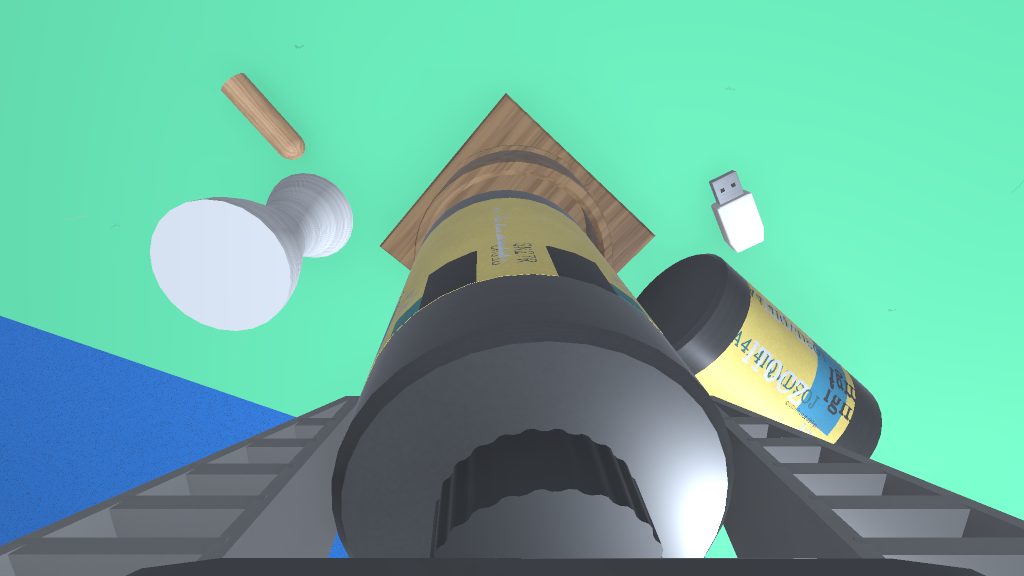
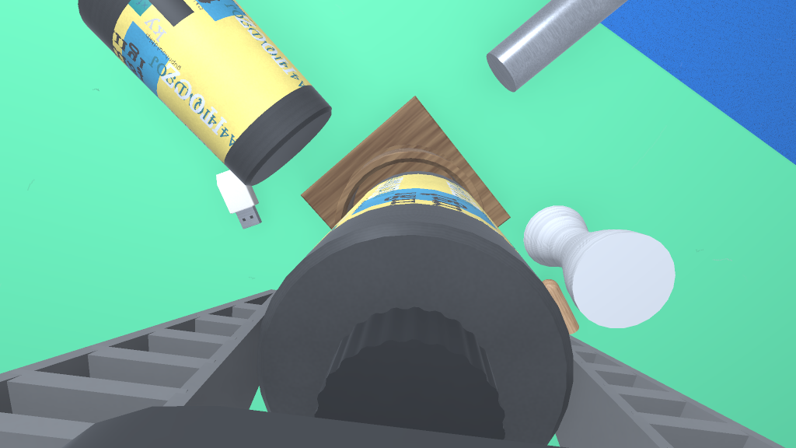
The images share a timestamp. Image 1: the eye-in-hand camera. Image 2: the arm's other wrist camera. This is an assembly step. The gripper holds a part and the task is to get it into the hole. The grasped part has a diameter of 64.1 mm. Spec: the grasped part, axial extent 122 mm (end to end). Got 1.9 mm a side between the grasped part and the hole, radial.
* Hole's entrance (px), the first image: [513, 262]
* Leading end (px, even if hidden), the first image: [505, 278]
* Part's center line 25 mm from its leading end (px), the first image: [509, 305]
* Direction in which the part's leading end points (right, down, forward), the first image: [-0.06, -0.35, 0.93]
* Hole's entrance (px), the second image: [410, 228]
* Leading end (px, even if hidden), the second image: [417, 239]
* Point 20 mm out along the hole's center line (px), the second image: [411, 238]
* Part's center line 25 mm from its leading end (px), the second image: [416, 254]
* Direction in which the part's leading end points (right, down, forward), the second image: [0.06, -0.22, 0.97]
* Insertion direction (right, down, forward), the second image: [0.00, -0.23, 0.97]
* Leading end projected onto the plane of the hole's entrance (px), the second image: [415, 229]
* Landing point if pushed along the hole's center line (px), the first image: [506, 262]
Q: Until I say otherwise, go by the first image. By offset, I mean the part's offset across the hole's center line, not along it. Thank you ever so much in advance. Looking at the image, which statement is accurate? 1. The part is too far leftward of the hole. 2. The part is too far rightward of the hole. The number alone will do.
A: 1
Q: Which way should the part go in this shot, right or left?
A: It should go right.
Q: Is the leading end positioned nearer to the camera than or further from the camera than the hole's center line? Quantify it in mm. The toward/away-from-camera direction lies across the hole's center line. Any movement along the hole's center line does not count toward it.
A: 0 mm
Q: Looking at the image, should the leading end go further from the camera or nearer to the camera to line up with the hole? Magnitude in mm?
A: 0 mm
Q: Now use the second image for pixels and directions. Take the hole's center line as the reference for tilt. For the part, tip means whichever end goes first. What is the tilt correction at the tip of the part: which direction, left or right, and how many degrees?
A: Left, 4°
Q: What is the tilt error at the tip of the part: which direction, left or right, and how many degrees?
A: Right, 4°
